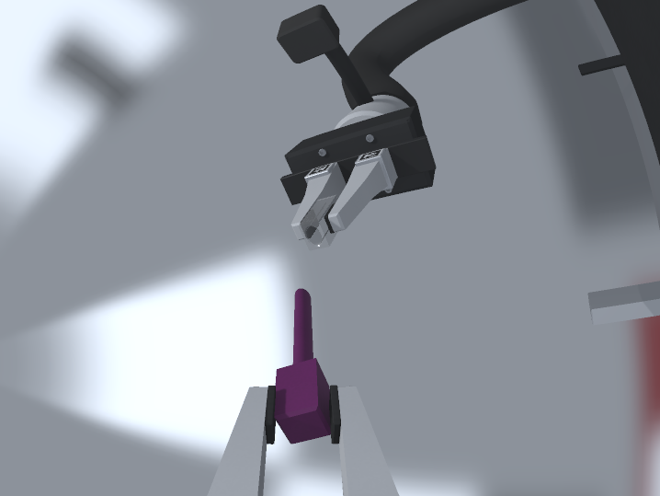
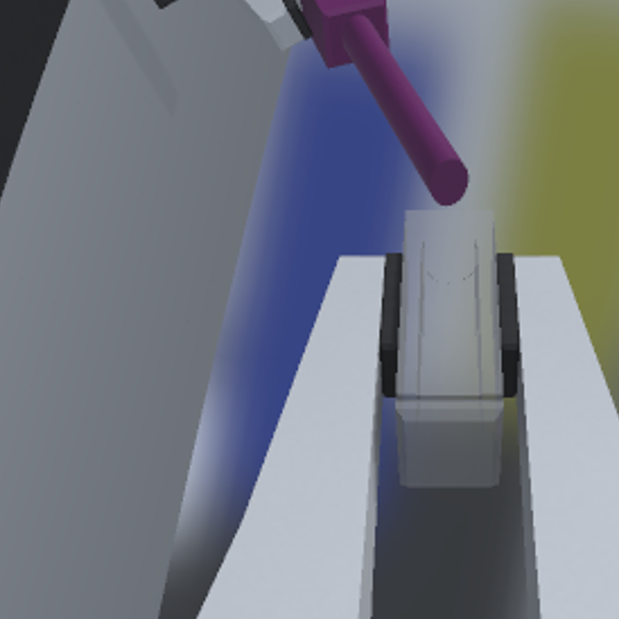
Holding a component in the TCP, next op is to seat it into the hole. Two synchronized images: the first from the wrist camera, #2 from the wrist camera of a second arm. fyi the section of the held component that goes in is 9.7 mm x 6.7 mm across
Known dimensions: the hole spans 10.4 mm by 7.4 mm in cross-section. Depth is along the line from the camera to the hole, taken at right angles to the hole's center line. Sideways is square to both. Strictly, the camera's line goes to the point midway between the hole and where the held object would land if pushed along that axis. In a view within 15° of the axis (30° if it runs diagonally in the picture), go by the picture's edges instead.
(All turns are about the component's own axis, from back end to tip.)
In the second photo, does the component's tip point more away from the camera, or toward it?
toward
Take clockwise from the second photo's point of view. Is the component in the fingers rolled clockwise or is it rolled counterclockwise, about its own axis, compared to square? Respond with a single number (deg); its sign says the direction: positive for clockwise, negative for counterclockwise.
20
